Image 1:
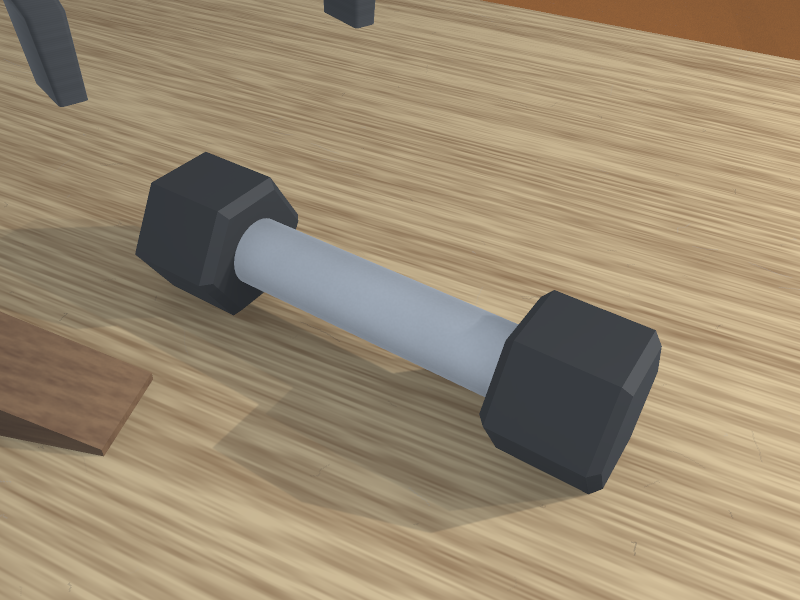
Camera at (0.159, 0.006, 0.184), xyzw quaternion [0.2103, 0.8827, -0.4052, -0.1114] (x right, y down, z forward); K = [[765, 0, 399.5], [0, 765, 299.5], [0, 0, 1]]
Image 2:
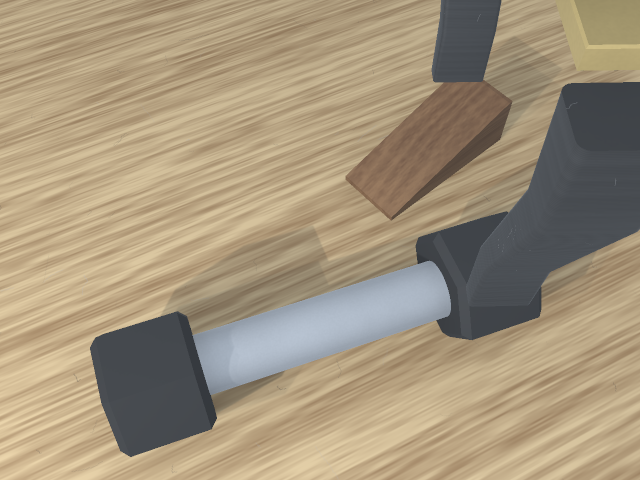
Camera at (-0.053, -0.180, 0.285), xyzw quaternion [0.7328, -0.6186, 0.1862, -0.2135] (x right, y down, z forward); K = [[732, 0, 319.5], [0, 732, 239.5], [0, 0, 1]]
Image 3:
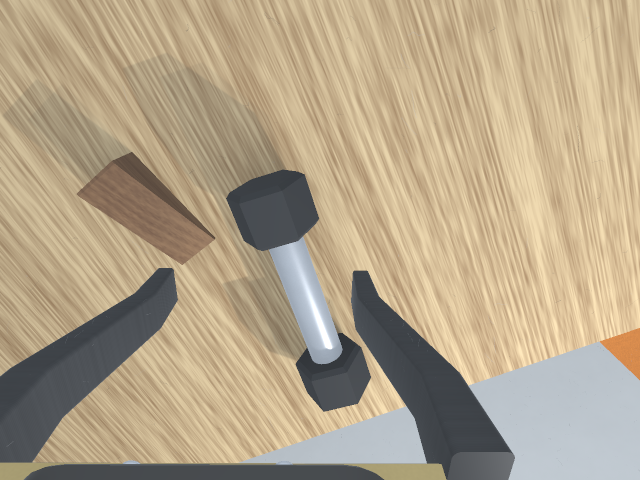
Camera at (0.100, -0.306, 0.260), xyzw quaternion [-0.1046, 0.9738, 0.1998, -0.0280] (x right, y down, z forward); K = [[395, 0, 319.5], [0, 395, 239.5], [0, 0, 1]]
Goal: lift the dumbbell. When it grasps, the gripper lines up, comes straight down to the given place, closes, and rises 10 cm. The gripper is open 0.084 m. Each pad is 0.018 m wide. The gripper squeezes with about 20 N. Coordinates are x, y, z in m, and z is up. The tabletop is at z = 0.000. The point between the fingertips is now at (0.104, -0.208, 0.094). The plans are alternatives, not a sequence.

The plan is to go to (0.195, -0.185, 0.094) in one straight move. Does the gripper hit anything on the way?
No

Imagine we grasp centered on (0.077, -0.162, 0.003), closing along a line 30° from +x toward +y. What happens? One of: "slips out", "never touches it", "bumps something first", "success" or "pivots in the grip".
success

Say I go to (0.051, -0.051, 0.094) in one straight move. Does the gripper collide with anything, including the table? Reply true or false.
false

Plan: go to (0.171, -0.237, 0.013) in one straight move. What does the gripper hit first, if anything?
The dumbbell
